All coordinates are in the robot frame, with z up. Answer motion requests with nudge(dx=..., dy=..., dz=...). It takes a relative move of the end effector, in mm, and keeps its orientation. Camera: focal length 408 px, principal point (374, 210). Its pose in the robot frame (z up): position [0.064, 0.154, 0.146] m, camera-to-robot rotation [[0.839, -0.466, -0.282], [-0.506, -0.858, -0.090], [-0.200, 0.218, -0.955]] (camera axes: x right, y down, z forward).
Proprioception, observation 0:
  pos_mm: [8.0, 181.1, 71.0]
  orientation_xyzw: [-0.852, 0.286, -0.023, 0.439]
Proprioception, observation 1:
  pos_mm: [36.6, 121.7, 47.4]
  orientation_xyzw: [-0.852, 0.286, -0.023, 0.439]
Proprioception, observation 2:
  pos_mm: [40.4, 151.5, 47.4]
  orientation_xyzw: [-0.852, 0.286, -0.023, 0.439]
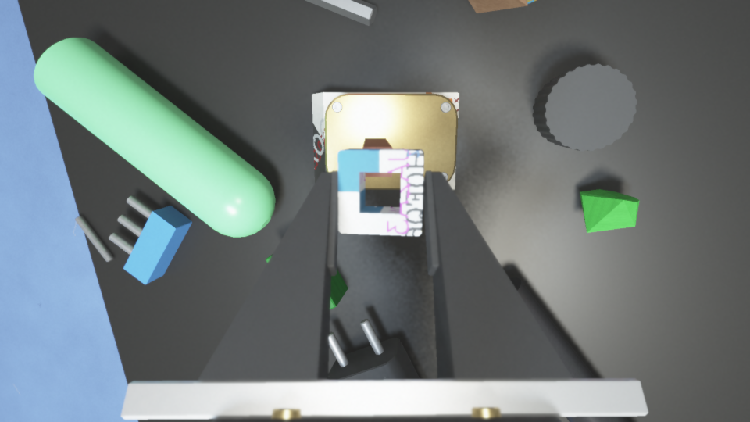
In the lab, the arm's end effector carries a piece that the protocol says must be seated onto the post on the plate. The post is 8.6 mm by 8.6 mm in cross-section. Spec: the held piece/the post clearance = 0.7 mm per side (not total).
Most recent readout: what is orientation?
[-0.852, 0.286, -0.023, 0.439]
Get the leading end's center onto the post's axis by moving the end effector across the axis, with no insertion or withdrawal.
nudge(dx=1.5, dy=5.4, dz=0.3)
